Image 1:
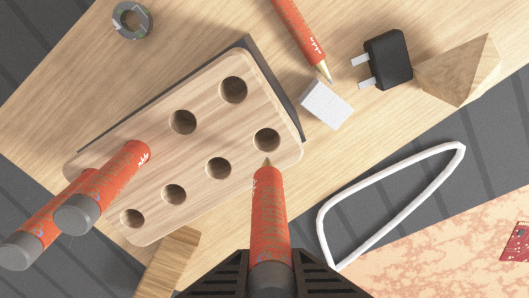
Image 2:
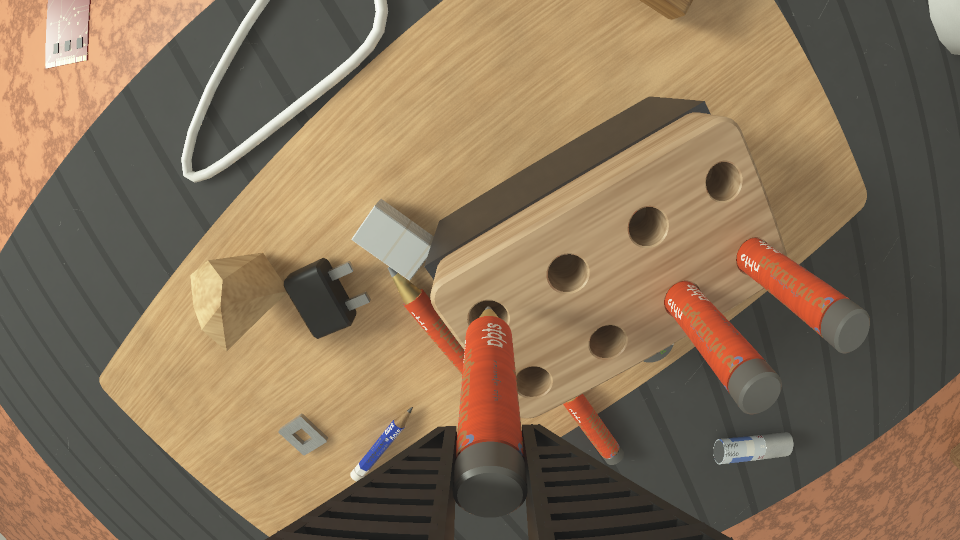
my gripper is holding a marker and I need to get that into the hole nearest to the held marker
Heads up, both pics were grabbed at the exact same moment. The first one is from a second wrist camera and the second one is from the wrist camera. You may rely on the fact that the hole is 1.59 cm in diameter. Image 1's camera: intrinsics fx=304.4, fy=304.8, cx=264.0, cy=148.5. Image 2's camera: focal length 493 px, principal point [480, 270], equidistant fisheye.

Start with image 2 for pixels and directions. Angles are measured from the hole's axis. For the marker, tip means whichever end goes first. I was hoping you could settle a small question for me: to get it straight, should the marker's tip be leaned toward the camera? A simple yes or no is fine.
Yes
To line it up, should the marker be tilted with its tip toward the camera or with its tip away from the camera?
Tilt it 1.9° with its tip toward the camera.
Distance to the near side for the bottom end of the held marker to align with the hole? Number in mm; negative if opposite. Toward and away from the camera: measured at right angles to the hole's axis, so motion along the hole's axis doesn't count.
-8.4
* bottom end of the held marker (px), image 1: [267, 158]
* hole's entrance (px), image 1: [266, 140]
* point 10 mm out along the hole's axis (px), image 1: [267, 146]
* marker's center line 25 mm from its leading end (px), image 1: [267, 179]
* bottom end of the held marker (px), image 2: [488, 308]
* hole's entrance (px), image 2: [488, 319]
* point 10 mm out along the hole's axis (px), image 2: [488, 330]
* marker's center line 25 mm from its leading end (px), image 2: [488, 337]
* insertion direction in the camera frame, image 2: [0.01, -0.35, 0.94]
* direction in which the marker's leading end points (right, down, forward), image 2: [0.01, -0.32, 0.95]
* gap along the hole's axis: 7.7 mm
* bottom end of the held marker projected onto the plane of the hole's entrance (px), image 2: [488, 299]
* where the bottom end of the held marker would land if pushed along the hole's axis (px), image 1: [267, 152]
